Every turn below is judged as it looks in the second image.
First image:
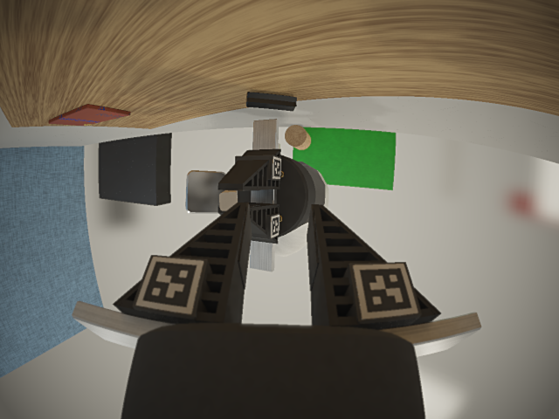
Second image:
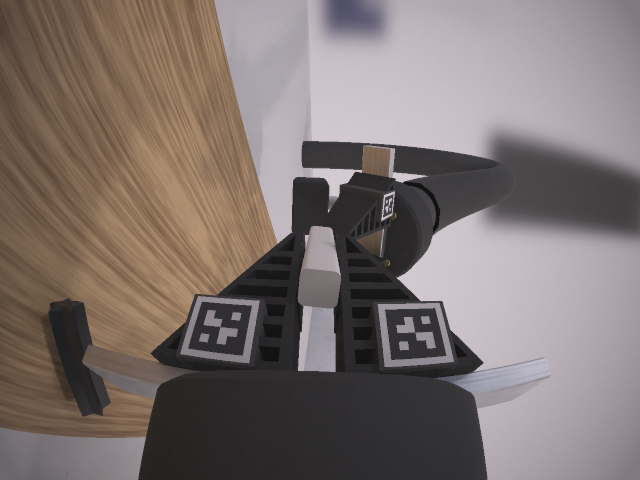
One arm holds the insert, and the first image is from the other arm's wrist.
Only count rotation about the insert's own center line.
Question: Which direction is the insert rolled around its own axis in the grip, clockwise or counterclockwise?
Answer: Clockwise
